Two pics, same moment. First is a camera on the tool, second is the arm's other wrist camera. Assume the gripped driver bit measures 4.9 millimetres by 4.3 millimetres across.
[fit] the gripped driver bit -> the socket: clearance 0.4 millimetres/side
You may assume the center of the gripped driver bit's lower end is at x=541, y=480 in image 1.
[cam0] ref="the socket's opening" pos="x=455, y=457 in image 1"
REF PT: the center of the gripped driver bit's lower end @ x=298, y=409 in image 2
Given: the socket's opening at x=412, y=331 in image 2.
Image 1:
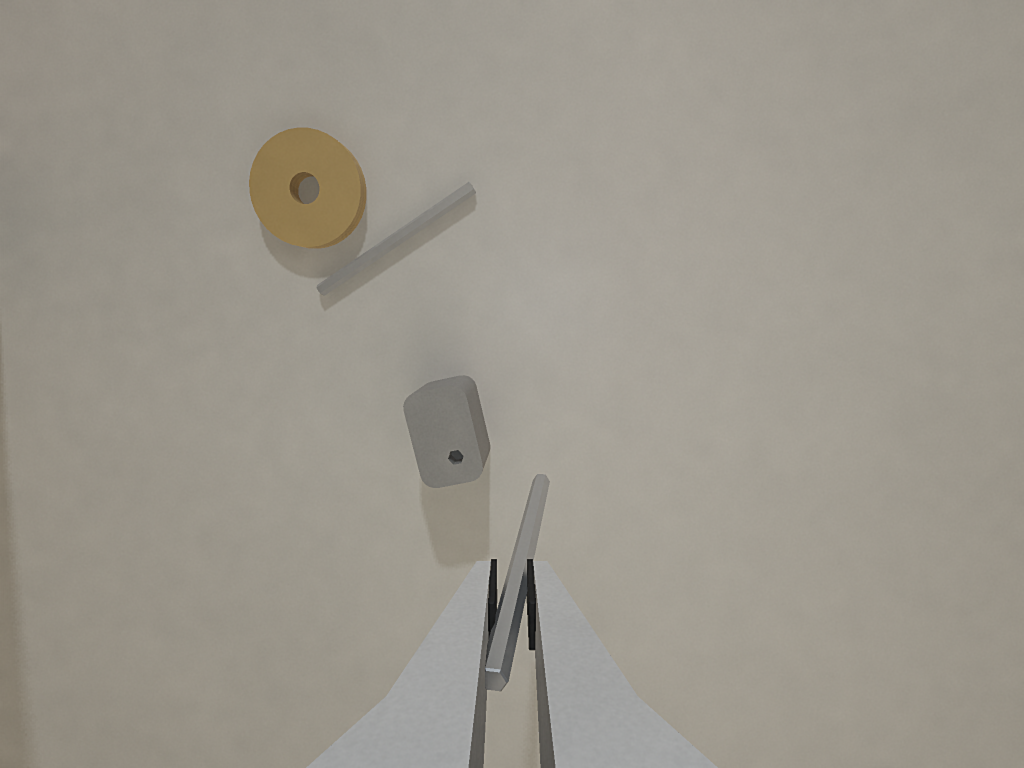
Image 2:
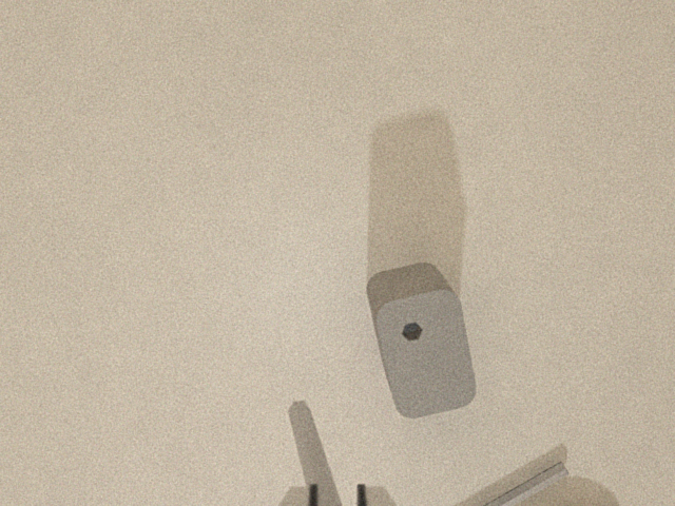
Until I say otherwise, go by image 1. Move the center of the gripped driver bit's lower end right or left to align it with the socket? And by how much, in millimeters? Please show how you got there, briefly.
Tip at x=541, y=480, socket at x=455, y=457
Gap along the axis ≈ 33.5 mm
Pushed straight in, it lands at x=542, y=447
Its miss has a component of 79.7 px right
Scale that way ≈ 2.85 px/mm
Offset = 79.7 / 2.85 = 28.0 mm
Answer: Left, 28.0 mm

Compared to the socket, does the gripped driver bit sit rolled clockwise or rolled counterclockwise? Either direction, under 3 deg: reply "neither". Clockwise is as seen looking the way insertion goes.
Clockwise

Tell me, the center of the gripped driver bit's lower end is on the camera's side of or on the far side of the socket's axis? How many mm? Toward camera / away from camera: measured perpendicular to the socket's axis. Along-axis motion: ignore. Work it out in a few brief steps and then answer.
Image 1: tip at x=541, y=480, socket at x=455, y=457
Image 2: tip at x=298, y=409, socket at x=412, y=331
Let g be the gap along the axis, d the offset away from image 1's camera, and s the offset to the right in image 1
s ≈ 27.9 mm
In image 1 it looks -6.2 mm out along the axis: 0.33 g + 0.92 d - 0.21 s = -6.2
In image 2 it looks 5.6 mm out along the axis: 0.4 g - 0.69 d - 0.6 s = 5.6
Solving: g = 34.1 mm, d = -12.6 mm
Answer: Camera's side, 12.6 mm

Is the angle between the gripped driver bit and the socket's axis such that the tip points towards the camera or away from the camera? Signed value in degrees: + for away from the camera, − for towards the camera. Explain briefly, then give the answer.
If it were straight, the gripped driver bit would be seen about 19° from end-on
It's seen about 27° from end-on
Its rear end leans 27 - 19 = 8° away from the camera, so its tip points towards the camera
Answer: -8

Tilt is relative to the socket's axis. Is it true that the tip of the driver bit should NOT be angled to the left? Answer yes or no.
no
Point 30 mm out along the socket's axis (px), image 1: x=438, y=487
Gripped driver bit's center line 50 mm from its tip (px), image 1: x=513, y=594
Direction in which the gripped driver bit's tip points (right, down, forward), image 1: [0.16, -0.27, 0.95]
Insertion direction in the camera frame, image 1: [0.06, -0.16, 0.99]
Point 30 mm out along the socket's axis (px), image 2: x=434, y=381
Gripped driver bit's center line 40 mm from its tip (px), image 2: x=325, y=500
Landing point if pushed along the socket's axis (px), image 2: x=297, y=348

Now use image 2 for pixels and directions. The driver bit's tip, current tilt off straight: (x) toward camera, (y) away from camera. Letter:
y
